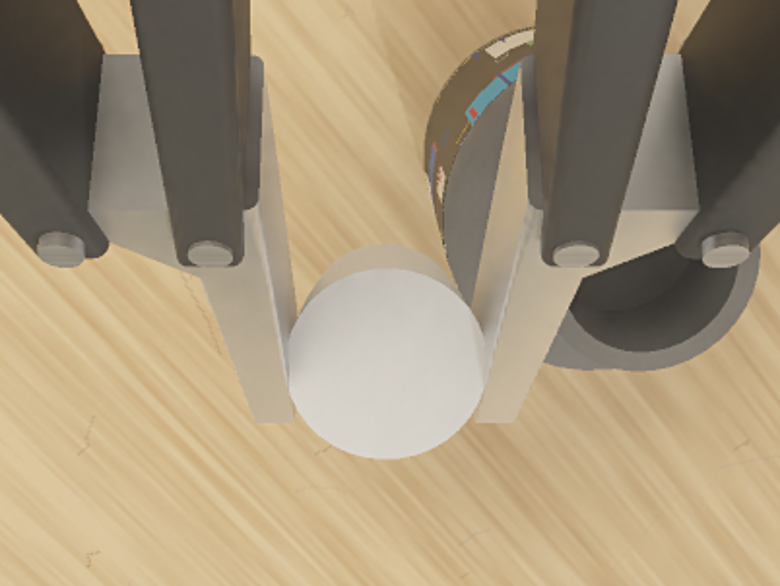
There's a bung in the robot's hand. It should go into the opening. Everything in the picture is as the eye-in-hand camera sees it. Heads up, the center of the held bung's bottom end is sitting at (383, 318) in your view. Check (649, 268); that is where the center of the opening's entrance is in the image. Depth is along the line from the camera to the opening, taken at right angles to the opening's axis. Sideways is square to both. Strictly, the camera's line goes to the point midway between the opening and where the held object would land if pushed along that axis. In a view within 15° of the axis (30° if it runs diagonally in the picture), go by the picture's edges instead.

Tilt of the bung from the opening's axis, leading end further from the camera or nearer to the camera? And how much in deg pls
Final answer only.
0°
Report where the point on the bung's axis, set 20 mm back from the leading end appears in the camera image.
(385, 361)
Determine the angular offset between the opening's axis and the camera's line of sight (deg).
20°
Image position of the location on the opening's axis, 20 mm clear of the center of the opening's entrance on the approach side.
(684, 305)
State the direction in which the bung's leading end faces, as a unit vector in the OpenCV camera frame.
[0.00, -0.40, 0.92]
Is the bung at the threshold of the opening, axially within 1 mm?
Yes
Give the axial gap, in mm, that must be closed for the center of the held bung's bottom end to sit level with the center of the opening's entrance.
0.2 mm
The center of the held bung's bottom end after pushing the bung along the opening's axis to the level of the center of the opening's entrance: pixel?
(383, 318)
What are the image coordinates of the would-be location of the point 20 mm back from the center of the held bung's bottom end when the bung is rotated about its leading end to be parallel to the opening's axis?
(385, 361)
